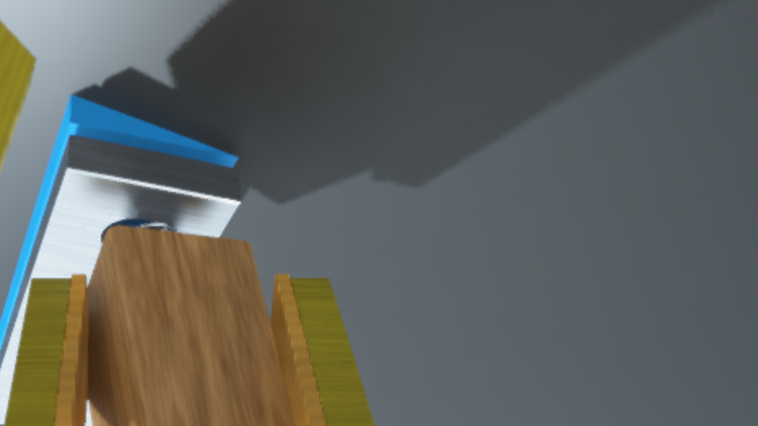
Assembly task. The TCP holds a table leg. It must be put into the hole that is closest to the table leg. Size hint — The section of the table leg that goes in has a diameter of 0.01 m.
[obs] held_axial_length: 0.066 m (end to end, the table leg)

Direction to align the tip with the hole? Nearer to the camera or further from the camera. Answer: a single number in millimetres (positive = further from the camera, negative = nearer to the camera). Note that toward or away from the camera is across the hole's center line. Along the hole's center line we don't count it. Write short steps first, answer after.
Tip at [152, 241], hole at [133, 239]
Gap along the axis ≈ 1.9 mm
Pushed straight in, it lands at [152, 233]
Its miss has a component of 6.1 px nearer to the camera
Scale that way ≈ 3.51 px/mm
Offset = 6.1 / 3.51 = 1.7 mm
Answer: 1.7
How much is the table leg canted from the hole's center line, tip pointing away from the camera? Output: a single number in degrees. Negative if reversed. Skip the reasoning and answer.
9
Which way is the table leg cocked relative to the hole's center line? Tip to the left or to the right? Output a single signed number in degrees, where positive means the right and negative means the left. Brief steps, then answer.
Tip at [152, 241]
30 mm back along its center line: [180, 381]
If it were straight, that would be at [153, 398]
The difference has a component of 26.3 px to the right
At about 6.61 px/mm, that's 26.3 / 6.61 = 4.0 mm
Its back end leans asin(4.0 / 30) = 8° that way, so its tip points to the left
Answer: -8
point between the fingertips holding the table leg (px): [179, 319]
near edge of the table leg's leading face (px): [152, 221]
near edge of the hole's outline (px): [133, 218]
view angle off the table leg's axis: 45°
